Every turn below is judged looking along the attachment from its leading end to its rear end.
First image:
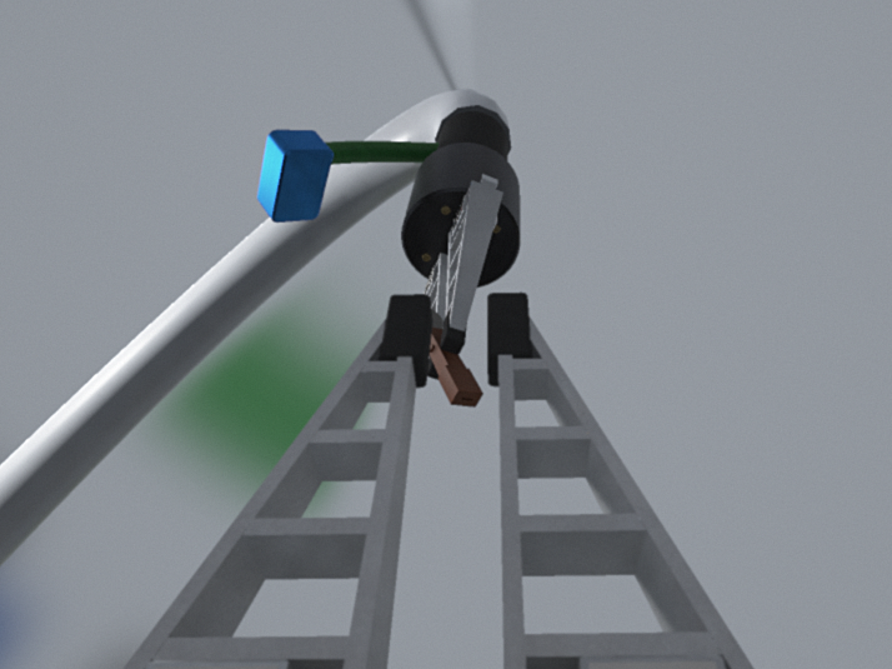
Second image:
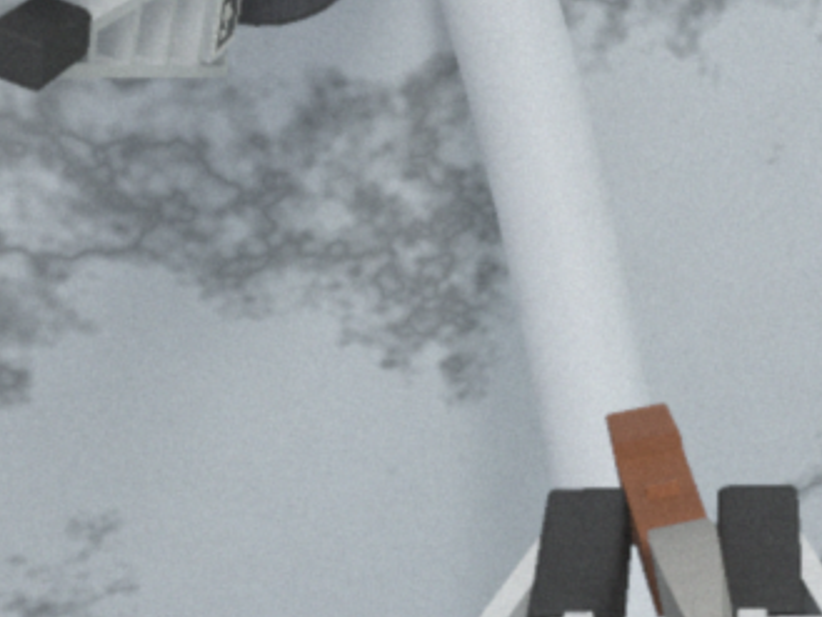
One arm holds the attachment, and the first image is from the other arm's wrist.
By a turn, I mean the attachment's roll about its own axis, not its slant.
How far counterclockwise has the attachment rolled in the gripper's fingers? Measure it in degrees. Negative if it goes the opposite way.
-9

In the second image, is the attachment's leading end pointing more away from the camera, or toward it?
away

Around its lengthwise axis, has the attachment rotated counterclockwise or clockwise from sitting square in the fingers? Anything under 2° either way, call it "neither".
clockwise
